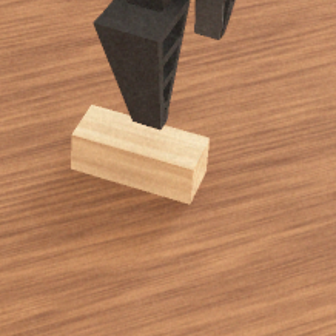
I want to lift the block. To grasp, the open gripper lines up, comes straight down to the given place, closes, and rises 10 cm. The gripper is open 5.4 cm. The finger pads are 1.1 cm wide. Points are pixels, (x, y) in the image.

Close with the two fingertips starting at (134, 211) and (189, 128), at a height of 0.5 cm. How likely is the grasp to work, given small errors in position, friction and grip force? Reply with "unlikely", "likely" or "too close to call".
likely
